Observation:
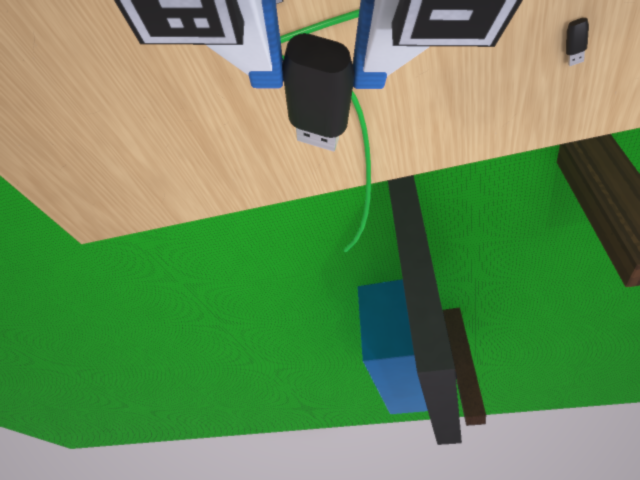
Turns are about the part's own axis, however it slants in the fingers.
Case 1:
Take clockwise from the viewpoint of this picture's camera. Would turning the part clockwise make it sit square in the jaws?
no

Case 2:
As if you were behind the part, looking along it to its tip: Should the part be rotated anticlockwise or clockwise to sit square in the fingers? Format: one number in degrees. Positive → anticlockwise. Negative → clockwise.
18

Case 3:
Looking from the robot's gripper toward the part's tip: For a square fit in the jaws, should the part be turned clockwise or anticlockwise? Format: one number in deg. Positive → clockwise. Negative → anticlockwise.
-18
